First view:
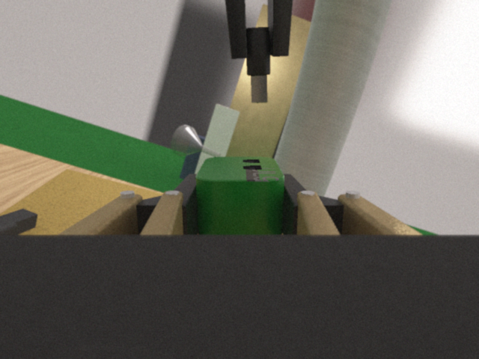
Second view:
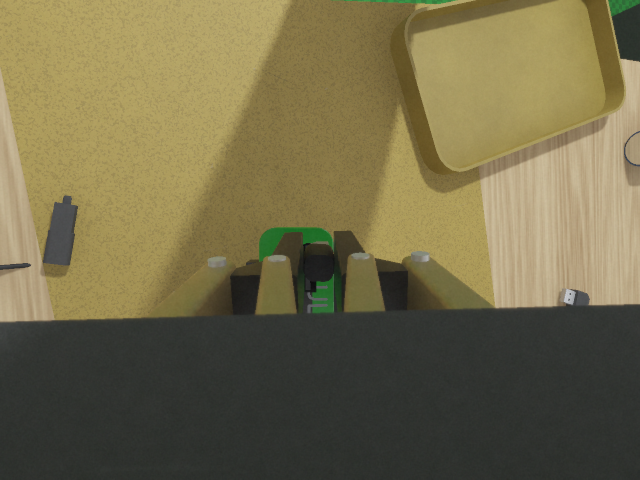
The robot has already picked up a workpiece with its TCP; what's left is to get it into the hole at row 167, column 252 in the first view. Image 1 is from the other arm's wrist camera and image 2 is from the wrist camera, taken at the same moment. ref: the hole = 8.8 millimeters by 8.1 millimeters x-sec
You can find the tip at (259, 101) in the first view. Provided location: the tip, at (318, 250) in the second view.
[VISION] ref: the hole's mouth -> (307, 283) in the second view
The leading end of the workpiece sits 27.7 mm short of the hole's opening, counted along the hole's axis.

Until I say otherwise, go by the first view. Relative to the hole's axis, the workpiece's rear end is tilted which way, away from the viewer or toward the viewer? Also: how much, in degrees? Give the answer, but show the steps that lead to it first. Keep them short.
If it were straight, the workpiece would be seen about 89° from end-on
It's seen about 82° from end-on
Its rear end leans 89 - 82 = 7° toward the viewer, so its tip points away from the viewer
So: Toward, 7 deg
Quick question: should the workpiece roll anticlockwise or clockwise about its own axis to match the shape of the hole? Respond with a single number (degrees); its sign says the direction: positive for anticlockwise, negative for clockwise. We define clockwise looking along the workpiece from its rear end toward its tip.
2
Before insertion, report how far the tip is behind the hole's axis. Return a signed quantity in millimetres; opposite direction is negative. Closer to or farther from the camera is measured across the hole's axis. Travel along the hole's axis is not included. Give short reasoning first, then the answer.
Tip at (259, 101), hole at (252, 167)
Gap along the axis ≈ 27.7 mm
Pushed straight in, it lands at (258, 160)
Its miss has a component of 7.5 px away from the viewer
Scale that way ≈ 0.44 px/mm
Offset = 7.5 / 0.44 = 17.0 mm
So: 17.0
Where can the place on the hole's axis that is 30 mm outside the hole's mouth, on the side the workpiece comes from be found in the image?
(253, 96)
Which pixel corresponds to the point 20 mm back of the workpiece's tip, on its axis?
(258, 55)
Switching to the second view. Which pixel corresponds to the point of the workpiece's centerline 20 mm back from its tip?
(318, 261)
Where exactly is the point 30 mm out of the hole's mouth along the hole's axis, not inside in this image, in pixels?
(310, 293)
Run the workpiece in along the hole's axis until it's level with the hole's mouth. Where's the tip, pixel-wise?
(315, 247)
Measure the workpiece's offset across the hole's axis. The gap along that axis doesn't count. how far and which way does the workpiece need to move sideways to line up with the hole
3.6 mm left
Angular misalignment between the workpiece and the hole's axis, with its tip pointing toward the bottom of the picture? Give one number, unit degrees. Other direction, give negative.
-7
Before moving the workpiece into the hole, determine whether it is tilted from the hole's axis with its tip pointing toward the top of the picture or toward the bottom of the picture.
Up
